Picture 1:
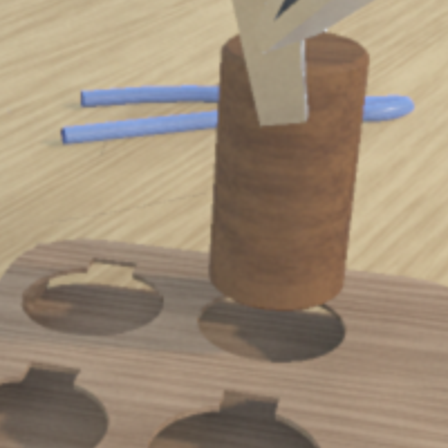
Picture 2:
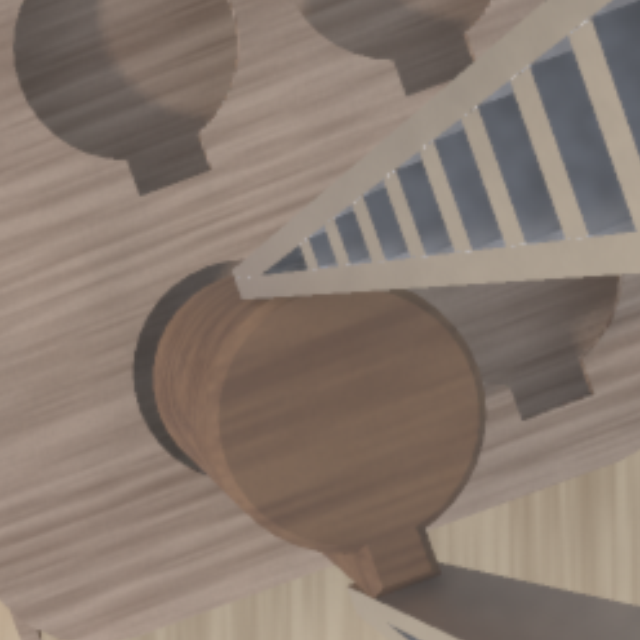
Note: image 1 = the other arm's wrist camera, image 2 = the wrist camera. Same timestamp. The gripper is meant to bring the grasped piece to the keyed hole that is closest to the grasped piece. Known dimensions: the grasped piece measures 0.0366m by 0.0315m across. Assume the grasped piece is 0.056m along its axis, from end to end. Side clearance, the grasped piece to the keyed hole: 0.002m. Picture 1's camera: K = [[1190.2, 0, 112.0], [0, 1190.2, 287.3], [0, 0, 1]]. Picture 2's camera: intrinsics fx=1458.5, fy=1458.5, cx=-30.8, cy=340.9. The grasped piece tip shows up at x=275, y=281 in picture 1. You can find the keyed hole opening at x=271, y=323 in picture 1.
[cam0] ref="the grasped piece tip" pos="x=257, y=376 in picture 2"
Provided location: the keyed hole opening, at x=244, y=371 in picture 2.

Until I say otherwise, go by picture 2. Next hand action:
It's lined up and straight, so push it straight in.
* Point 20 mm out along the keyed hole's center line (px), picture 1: x=277, y=248
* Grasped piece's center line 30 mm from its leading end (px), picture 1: x=285, y=161
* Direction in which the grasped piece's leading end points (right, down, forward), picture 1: [-0.01, 0.88, 0.47]
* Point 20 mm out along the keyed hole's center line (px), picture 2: x=268, y=381
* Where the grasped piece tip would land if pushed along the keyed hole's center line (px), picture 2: x=243, y=370
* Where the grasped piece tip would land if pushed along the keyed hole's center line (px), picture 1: x=271, y=324
